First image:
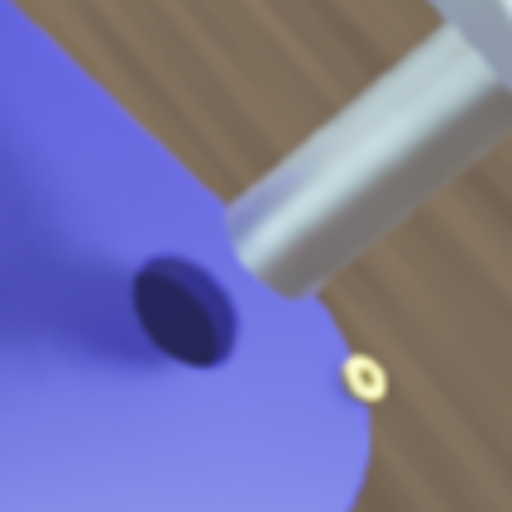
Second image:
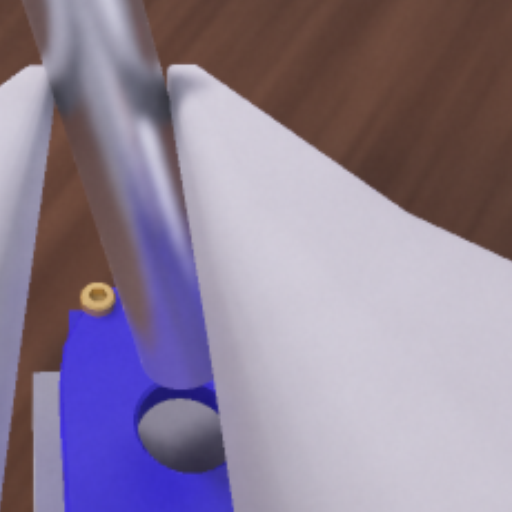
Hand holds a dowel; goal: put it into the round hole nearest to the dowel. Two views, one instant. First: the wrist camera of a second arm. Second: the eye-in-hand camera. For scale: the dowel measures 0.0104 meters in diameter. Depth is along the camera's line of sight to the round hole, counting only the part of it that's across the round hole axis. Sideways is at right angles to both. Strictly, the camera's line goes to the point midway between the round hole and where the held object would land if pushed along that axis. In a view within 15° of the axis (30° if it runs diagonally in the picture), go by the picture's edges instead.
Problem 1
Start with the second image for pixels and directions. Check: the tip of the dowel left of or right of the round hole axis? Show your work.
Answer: Tip at (186, 346), round hole at (187, 422)
Gap along the axis ≈ 10.9 mm
Pushed straight in, it lands at (179, 417)
Its miss has a component of 8.4 px left
Scale that way ≈ 8.99 px/mm
Offset = 8.4 / 8.99 = 0.9 mm
=> Left
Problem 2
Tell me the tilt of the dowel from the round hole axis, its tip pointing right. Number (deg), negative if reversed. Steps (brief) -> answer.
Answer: Tip at (186, 346)
30 mm back along its center line: (119, 121)
If it were straight, that would be at (210, 116)
The difference has a component of 89.9 px left
At about 10.48 px/mm, that's 89.9 / 10.48 = 8.6 mm
Its back end leans asin(8.6 / 30) = 17° that way, so its tip points right
=> 17
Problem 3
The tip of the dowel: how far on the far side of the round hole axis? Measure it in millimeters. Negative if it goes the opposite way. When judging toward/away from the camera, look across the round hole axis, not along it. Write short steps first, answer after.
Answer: The second image: tip at (186, 346), round hole at (187, 422)
The first image: tip at (267, 253), round hole at (187, 310)
Let g be the gap along the axis, d the offset away from the second image's camera, and s the offset to the right in the second image
s ≈ -0.9 mm
In the second image it looks 7.1 mm out along the axis: 0.62 g + 0.79 d + 0.01 s = 7.1
In the first image it looks 0.5 mm across the axis (down is positive): 1.0 d - 0.07 s = 0.5
Solving: g = 10.9 mm, d = 0.4 mm
=> 0.4
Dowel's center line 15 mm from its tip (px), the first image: (392, 149)
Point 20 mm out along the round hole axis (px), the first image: (322, 201)
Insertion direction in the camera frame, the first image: [-0.61, 0.43, 0.67]
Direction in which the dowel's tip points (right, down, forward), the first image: [-0.71, 0.56, 0.43]
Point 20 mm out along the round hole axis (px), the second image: (201, 287)
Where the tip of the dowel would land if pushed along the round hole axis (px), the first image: (196, 310)
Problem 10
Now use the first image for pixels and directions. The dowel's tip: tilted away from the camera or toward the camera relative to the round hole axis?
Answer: Toward
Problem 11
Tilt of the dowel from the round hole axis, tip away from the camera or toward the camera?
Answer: Toward
